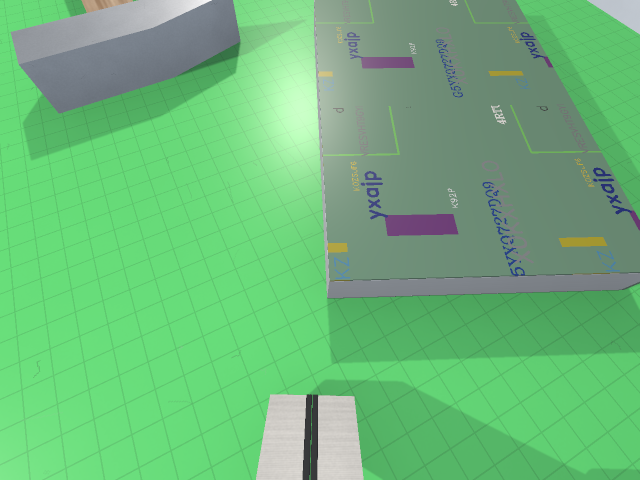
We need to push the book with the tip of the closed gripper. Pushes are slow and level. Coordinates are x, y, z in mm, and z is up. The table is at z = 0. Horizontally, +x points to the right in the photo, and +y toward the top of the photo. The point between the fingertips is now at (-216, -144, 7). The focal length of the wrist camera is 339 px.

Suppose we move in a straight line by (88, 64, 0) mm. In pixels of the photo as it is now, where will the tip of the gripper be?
(515, 243)

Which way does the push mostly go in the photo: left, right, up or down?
right

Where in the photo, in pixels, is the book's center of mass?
(440, 116)

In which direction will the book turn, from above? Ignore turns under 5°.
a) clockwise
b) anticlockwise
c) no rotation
b
